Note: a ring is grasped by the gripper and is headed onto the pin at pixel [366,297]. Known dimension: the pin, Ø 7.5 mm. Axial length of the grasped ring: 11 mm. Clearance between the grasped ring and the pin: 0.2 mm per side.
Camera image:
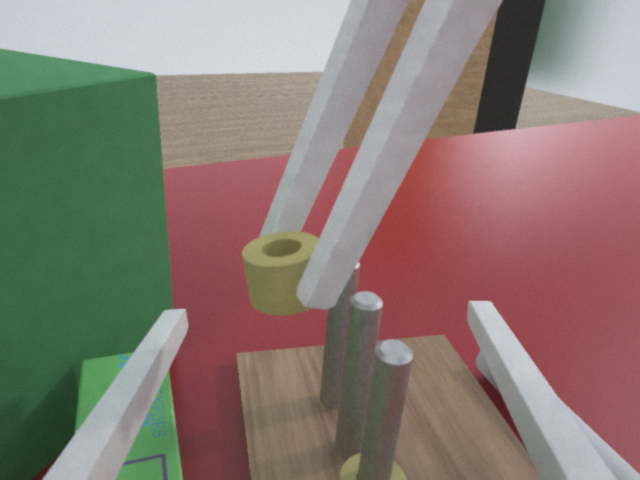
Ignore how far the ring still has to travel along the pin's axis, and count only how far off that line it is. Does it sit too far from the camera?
No.

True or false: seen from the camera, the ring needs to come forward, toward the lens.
False

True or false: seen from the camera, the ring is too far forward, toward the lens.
True

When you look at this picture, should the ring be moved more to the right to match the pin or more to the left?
right

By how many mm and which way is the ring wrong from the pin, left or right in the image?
17 mm left

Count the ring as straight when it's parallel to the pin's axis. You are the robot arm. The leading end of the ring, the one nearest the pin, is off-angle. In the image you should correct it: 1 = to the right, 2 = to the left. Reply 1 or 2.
2

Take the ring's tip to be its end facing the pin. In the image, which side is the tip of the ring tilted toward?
Right
